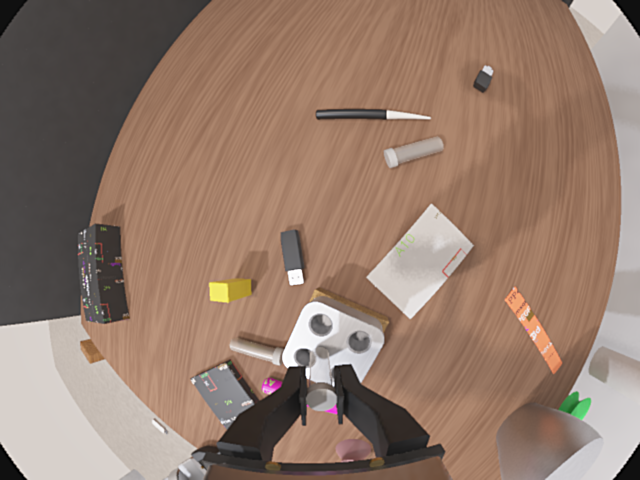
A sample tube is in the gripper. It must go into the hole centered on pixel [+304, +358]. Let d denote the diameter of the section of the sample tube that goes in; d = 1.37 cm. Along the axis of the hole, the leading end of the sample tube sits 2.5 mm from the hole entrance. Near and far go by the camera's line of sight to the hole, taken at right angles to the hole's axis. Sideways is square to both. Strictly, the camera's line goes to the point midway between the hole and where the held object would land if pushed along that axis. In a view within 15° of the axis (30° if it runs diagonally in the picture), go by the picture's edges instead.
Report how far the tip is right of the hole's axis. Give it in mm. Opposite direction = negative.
+8.1

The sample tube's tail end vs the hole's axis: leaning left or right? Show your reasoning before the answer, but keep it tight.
Tip at [319, 354]
50 mm back along its center line: [321, 396]
If it were straight, that would be at [300, 389]
The difference has a component of 21.2 px right
At about 1.84 px/mm, that's 21.2 / 1.84 = 11.5 mm
Its tail end leans asin(11.5 / 50) = 13° that way, so its tip points left
Final answer: Right

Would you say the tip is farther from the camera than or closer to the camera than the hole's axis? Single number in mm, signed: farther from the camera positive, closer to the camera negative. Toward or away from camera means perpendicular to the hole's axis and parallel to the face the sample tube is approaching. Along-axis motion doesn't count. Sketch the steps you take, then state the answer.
Tip at [319, 354], hole at [304, 358]
Gap along the axis ≈ 2.5 mm
Pushed straight in, it lands at [320, 353]
Its miss has a component of 11.9 px closer to the camera
Scale that way ≈ 1.15 px/mm
Offset = 11.9 / 1.15 = 10.3 mm
Final answer: -10.3

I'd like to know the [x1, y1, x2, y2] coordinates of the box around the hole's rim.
[294, 349, 314, 366]

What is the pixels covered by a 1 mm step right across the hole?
1.3

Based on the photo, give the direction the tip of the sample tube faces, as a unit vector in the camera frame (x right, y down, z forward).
[-0.02, -0.02, 1.00]

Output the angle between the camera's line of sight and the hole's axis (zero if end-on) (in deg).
29
